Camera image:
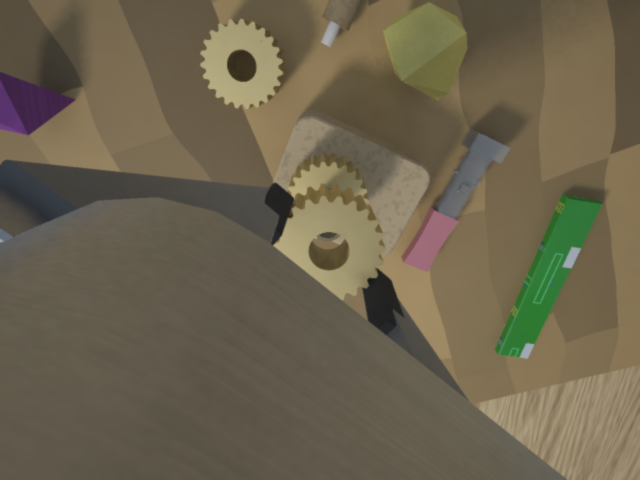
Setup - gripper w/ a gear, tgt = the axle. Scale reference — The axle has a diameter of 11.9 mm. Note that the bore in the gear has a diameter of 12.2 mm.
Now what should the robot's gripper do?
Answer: Swing the gear's back end 5 degrees away from the camera, pivoting on its leading end. Then slide it straight on.
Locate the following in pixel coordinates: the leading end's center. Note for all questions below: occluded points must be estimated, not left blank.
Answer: (327, 232)
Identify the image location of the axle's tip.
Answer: (327, 228)
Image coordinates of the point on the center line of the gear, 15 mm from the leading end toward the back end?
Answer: (328, 248)
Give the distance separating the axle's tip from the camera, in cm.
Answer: 13.5 cm
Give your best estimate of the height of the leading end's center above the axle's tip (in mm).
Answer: 3.7 mm
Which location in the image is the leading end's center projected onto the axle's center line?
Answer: (328, 232)
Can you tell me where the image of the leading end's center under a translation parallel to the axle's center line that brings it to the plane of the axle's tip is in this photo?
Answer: (327, 228)
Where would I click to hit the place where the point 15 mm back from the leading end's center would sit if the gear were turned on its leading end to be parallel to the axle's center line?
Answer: (328, 252)
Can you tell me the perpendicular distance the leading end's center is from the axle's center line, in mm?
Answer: 0.1 mm
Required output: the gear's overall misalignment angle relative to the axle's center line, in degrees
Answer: 5 degrees
